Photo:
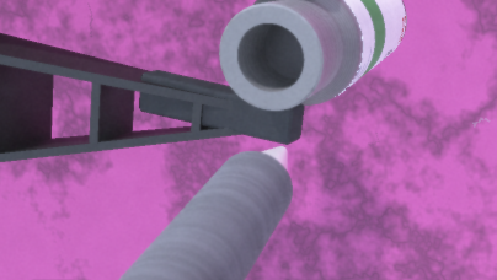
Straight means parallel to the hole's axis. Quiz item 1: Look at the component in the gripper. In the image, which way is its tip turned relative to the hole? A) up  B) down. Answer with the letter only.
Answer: A

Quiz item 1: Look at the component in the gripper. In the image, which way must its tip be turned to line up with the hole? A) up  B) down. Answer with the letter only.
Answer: B

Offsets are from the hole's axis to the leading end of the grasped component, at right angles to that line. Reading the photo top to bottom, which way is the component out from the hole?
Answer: Toward the bottom

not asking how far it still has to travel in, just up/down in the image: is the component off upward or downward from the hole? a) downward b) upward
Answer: a

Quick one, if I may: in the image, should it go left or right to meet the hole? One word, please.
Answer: left
